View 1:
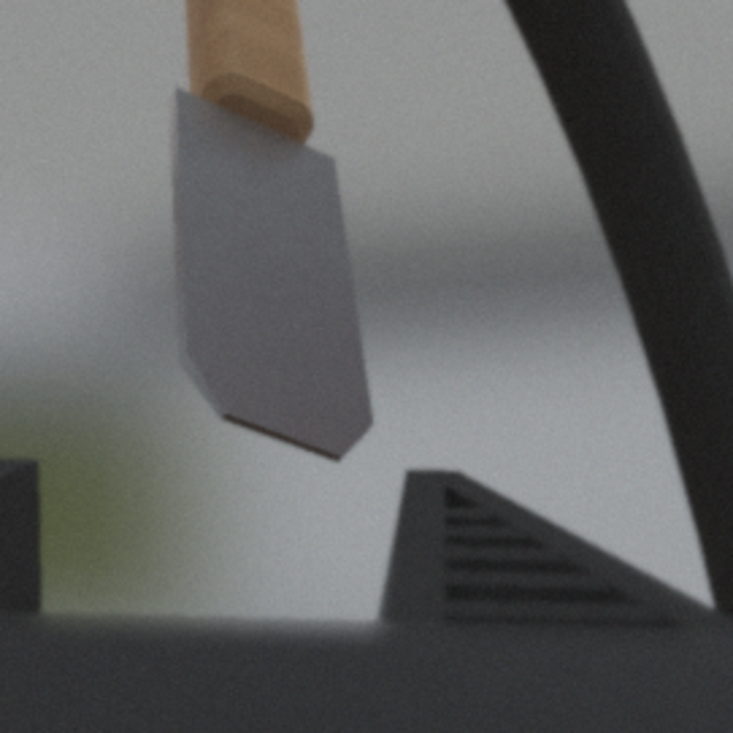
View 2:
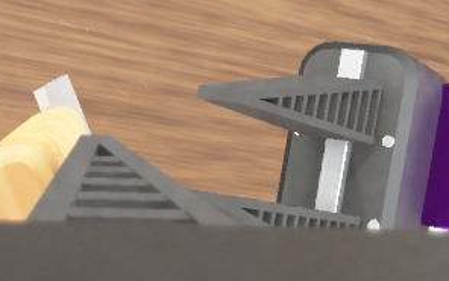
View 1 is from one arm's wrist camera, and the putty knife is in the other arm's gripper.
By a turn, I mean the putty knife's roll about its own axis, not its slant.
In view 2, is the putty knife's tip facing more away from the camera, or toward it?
away
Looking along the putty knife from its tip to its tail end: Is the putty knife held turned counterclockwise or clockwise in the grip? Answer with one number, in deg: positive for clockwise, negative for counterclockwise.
22.2
